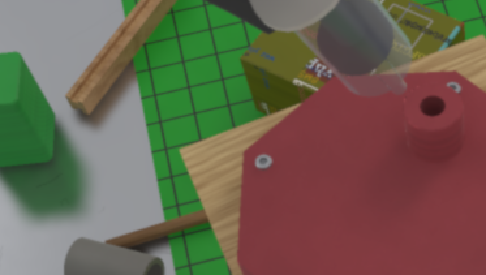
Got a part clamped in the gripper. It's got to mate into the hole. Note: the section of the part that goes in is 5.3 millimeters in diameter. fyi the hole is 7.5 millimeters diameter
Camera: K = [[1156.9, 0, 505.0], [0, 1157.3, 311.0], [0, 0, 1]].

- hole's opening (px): (432, 106)
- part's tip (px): (399, 88)
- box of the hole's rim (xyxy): [419, 95, 445, 116]
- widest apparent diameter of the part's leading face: 15 px
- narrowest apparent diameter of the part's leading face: 13 px
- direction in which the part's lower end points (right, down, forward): [0.30, 0.27, 0.92]
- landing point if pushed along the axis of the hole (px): (403, 117)

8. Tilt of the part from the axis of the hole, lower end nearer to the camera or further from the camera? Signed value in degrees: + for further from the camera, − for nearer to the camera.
9

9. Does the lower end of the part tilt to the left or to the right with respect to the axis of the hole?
right

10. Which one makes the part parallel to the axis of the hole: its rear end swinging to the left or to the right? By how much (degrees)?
right, 18 deg

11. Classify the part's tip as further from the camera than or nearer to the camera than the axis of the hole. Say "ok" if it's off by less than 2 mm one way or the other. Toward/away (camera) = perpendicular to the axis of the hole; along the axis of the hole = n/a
nearer

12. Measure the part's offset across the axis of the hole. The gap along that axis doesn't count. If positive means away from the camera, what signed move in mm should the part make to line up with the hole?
+3.0 mm

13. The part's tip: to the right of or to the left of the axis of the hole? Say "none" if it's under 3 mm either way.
left
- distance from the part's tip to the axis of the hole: 9.2 mm
